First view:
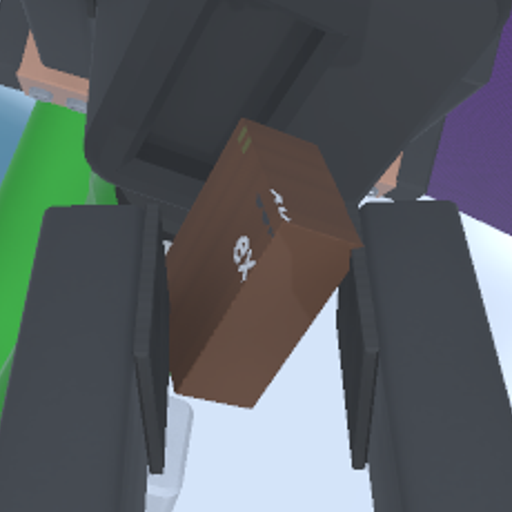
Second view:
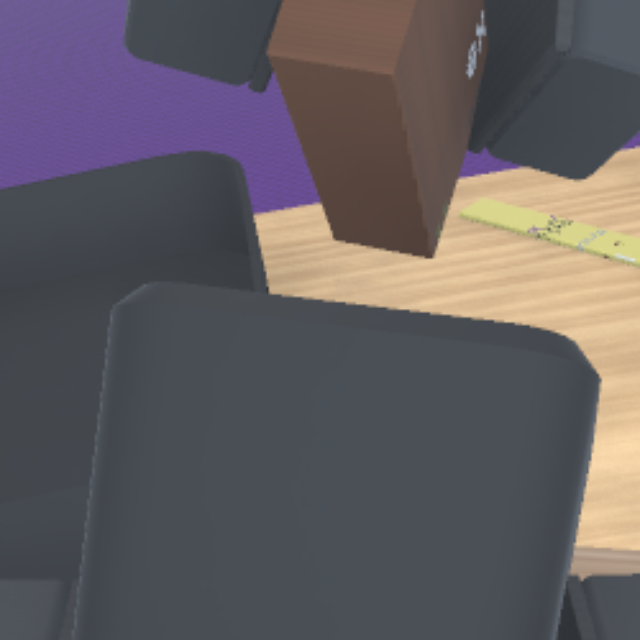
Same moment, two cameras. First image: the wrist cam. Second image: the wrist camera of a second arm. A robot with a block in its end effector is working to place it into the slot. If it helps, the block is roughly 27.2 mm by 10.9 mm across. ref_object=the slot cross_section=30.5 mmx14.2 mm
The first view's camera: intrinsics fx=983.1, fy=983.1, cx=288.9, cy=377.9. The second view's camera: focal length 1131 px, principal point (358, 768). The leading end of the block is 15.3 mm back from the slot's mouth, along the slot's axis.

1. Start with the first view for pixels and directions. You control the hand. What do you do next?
Swing the block's rear end 11° left and 9° farther from the camera, pivoting on its leading end. Turn it 3° counterclockwise, as seen from its rear end. Shift the block 4.7 mm closer to the camera. Then guide it straight in.
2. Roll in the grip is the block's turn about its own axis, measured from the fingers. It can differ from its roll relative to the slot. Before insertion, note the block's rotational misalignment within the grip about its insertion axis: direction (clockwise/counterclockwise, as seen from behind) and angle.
Clockwise, 29°
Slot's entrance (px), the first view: (225, 108)
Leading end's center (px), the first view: (229, 216)
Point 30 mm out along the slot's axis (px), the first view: (229, 279)
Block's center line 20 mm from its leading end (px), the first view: (264, 319)
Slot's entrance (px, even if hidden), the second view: (319, 349)
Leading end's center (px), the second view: (359, 169)
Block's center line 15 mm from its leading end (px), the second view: (406, 17)
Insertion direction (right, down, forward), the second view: [-0.16, 0.97, 0.16]
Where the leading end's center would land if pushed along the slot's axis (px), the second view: (333, 342)
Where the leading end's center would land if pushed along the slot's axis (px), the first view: (227, 135)
